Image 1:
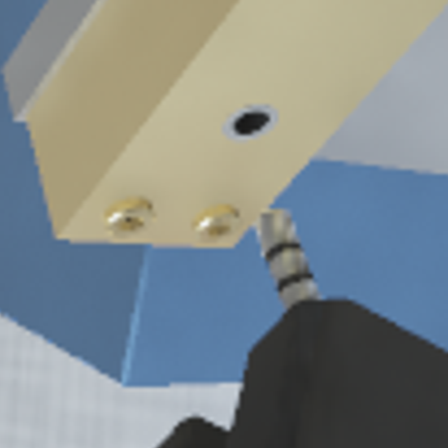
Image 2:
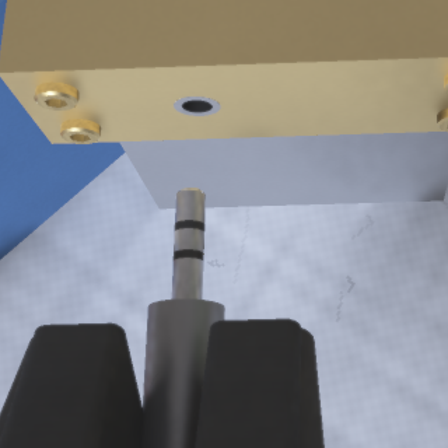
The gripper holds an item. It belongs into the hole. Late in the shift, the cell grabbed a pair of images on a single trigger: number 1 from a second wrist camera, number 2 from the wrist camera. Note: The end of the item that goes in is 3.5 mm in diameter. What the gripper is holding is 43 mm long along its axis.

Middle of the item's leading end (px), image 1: (270,215)
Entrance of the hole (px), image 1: (250,122)
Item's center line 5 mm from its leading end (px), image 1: (285,258)
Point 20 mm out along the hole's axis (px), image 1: (310,285)
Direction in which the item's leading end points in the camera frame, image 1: [-0.39, -0.75, 0.53]
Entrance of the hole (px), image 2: (197,106)
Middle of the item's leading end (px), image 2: (191,190)
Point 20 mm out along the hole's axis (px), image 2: (191,260)
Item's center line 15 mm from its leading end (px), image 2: (186,316)
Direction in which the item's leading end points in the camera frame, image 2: [-0.01, -0.91, 0.41]
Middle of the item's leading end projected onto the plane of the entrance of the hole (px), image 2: (194,100)
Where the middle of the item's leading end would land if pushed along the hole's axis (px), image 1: (236,121)

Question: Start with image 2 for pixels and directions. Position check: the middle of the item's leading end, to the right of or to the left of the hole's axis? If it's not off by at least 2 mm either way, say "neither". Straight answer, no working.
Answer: neither

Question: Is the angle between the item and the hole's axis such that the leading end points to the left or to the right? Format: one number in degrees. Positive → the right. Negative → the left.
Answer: 0

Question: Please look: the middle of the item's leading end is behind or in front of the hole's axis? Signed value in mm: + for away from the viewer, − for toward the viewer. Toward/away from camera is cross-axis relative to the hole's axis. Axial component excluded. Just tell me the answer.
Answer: -1.7

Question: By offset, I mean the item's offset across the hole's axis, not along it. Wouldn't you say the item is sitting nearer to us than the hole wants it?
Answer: Yes

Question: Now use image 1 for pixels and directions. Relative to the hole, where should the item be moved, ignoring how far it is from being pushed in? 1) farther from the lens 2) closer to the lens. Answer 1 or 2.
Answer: 1

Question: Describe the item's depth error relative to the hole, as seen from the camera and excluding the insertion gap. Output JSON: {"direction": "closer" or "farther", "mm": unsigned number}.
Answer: {"direction": "closer", "mm": 1.1}
